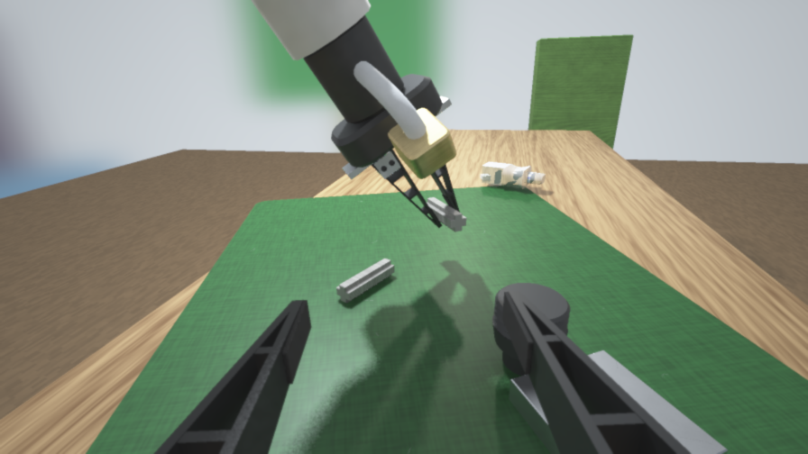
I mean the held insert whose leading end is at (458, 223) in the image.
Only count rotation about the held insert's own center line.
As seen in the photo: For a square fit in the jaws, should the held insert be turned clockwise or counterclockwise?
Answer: Counterclockwise
